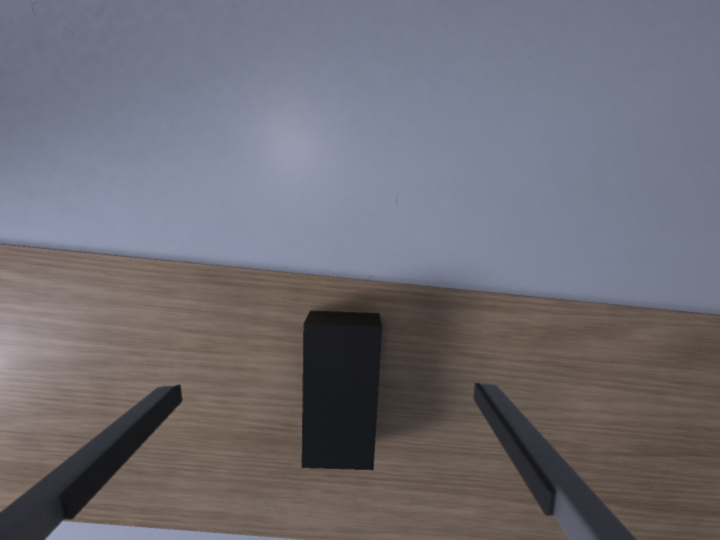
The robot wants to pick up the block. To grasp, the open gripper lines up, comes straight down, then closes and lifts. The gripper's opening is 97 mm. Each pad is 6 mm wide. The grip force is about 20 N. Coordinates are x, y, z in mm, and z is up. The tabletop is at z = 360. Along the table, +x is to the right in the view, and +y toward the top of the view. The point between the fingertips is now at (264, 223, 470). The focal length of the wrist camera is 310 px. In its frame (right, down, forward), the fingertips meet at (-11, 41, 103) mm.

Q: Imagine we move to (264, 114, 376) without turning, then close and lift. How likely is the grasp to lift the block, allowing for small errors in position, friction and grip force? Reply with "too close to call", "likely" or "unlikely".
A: too close to call
